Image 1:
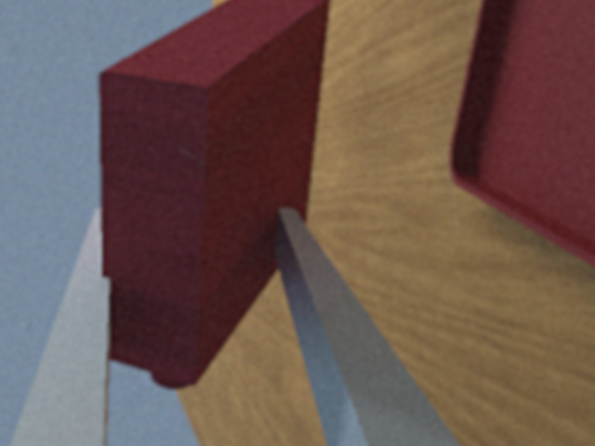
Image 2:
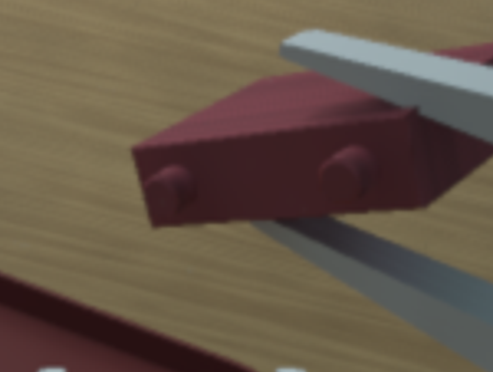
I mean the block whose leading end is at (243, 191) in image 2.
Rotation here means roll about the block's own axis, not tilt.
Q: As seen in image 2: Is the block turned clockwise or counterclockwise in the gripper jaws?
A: Counterclockwise
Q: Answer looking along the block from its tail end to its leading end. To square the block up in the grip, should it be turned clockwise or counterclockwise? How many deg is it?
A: Counterclockwise, 27.0 deg
